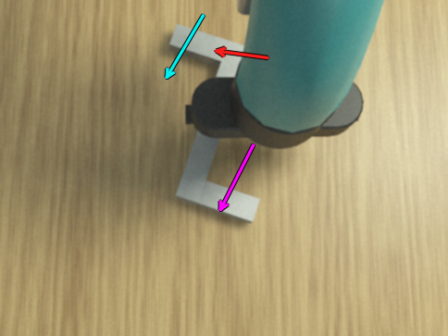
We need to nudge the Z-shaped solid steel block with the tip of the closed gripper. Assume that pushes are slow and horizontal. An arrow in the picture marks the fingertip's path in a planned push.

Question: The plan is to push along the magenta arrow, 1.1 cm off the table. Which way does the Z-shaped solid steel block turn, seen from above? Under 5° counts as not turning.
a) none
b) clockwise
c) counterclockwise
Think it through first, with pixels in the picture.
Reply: The push goes from (253, 145) to (220, 209).
In the picture, it goes mostly down.
The center of mass is at (213, 122).
The push's line passes right of the center of mass.
Pushing down, right of the center of mass, turns it clockwise.
Answer: b
